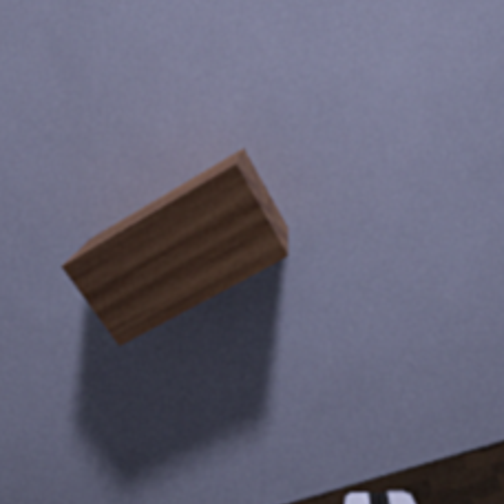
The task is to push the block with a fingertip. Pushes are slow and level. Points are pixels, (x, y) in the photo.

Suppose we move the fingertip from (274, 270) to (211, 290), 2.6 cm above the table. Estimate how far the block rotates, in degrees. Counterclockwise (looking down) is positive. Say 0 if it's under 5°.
0
